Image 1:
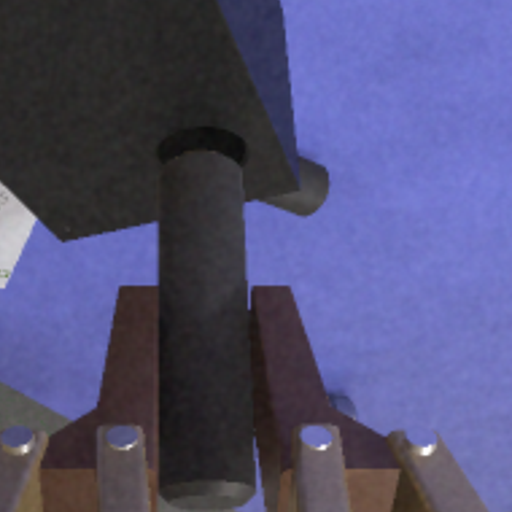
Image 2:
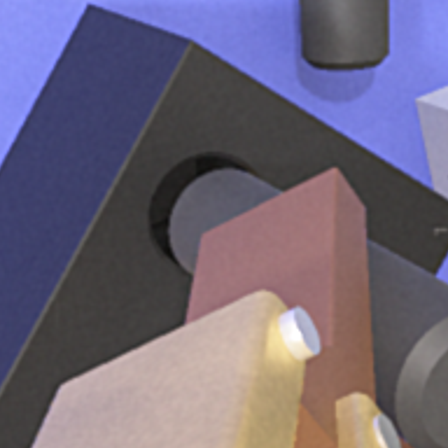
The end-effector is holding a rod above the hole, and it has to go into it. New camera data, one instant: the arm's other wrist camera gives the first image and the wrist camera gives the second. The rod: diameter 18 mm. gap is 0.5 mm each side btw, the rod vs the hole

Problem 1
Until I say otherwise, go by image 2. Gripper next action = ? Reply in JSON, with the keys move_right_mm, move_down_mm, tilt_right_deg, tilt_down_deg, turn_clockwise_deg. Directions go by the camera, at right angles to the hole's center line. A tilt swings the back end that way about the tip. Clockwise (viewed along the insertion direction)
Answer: {"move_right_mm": -0.2, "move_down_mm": -0.3, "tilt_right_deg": -1, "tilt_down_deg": -1, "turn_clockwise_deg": 0}
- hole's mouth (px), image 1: x=201, y=156
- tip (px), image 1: x=200, y=168
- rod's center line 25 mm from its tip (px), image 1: x=202, y=273
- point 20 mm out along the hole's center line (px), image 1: x=205, y=237
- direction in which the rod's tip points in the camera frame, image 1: [0.00, -0.92, 0.40]
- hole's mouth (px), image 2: x=209, y=215
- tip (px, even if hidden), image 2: x=218, y=222
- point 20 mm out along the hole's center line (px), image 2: x=260, y=249
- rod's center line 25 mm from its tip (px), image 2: x=288, y=268
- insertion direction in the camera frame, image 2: [-0.43, -0.31, 0.85]
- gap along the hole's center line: 3 mm
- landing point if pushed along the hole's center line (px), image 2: x=210, y=217
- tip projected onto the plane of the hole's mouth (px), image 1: x=199, y=156
